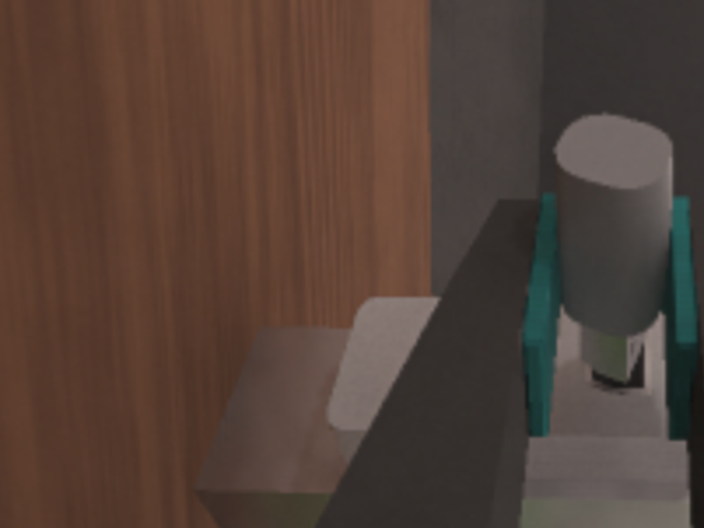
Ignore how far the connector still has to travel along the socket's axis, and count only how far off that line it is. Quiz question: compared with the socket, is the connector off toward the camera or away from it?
Toward it
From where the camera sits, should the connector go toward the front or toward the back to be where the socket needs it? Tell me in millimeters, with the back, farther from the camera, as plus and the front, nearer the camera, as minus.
+1.8 mm
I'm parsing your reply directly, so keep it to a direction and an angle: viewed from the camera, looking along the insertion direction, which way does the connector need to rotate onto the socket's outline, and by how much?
counterclockwise 21°
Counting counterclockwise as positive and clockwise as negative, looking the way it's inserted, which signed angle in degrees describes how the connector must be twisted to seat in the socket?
21°
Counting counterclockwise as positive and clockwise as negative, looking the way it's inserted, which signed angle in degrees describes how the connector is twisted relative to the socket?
-21°
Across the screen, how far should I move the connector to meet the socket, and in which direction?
0.9 mm to the right
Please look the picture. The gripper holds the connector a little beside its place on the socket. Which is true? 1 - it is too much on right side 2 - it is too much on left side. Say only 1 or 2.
2
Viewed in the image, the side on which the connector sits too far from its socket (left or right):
Left
